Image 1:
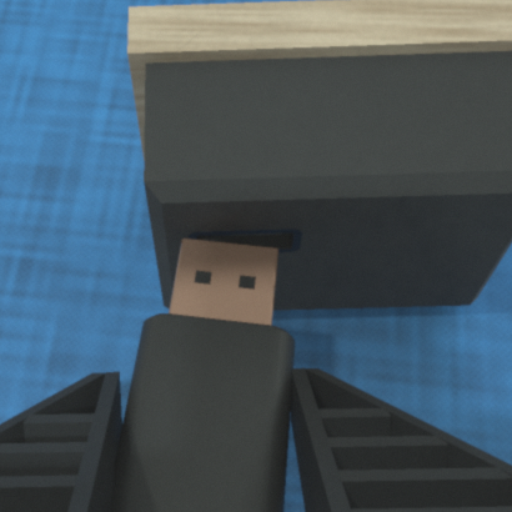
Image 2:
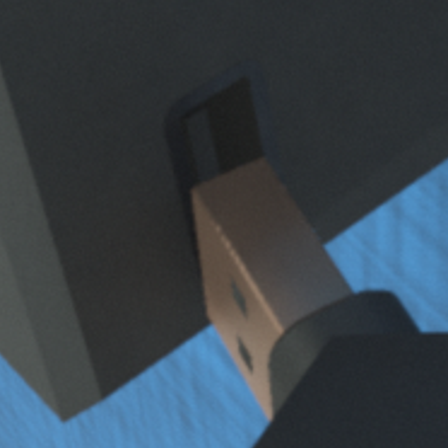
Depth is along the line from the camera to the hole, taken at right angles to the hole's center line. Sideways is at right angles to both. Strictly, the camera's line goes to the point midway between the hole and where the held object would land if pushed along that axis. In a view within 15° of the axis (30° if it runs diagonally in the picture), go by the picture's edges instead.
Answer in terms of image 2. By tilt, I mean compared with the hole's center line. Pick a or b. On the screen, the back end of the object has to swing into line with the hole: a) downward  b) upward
b

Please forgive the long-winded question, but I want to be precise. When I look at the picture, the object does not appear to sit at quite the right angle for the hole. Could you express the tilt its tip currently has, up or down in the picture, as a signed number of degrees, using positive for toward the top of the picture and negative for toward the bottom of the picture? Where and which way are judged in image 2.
+14°

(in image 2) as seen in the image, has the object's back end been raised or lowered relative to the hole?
it's been lowered.

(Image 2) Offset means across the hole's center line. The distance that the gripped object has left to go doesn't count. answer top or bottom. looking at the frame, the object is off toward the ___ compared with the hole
bottom

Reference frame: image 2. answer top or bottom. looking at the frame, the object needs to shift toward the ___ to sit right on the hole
top

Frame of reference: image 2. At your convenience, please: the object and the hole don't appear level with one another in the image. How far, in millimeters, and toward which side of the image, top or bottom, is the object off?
Toward the bottom, 2.5 mm
